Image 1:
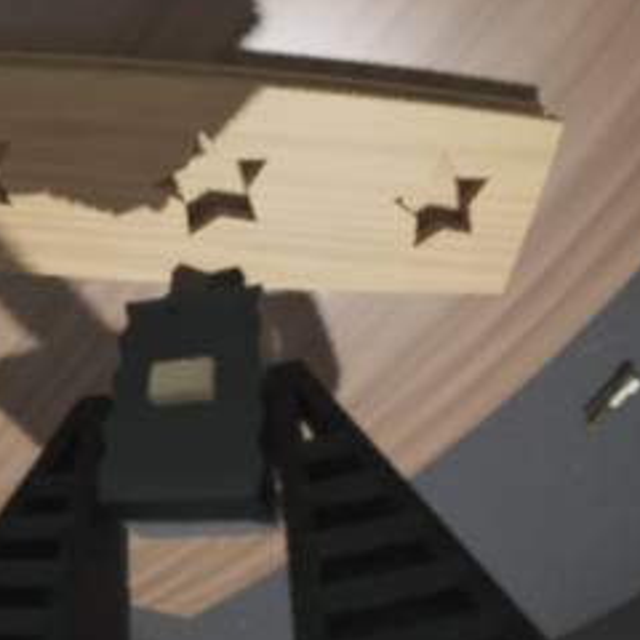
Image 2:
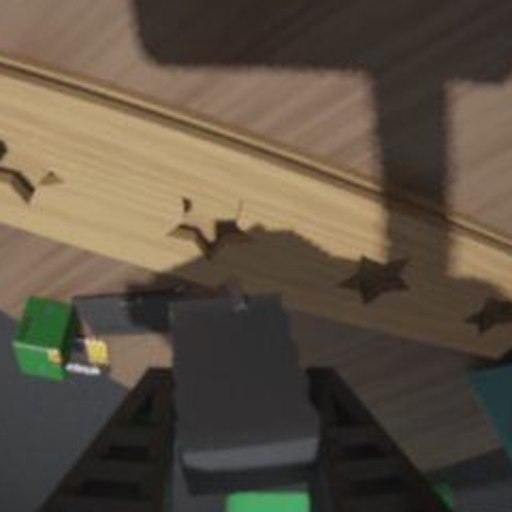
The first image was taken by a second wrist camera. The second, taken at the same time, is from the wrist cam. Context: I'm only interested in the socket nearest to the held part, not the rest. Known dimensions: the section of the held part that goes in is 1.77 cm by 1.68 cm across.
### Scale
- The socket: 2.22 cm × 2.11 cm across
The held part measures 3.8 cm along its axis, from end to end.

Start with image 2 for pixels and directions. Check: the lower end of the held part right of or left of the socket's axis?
Right
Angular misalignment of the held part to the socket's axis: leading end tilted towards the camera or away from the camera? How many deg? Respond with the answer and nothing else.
Away, 11°
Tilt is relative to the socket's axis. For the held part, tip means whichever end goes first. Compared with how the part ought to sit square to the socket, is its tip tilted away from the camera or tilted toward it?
Away from the camera
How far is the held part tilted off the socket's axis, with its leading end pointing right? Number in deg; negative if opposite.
-8
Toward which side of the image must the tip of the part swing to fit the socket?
Right
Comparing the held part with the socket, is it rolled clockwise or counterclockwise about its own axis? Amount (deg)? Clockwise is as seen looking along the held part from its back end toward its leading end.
Counterclockwise, 22°
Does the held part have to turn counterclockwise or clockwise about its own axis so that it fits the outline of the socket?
Clockwise
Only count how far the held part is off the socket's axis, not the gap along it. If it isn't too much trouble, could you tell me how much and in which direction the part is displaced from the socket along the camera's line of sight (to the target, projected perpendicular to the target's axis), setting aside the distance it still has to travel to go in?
4 mm toward the camera
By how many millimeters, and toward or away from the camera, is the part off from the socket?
4 mm toward the camera.
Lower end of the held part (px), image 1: (207, 289)
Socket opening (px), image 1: (214, 188)
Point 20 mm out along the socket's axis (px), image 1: (223, 248)
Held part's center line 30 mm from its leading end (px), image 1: (195, 465)
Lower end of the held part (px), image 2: (222, 301)
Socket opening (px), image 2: (210, 228)
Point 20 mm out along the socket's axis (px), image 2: (204, 295)
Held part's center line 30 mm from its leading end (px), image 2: (243, 429)
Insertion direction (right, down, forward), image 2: [0.06, -0.67, 0.74]
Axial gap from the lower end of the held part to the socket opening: 24 mm
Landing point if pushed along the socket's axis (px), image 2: (226, 217)
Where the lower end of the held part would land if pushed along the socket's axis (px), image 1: (199, 210)
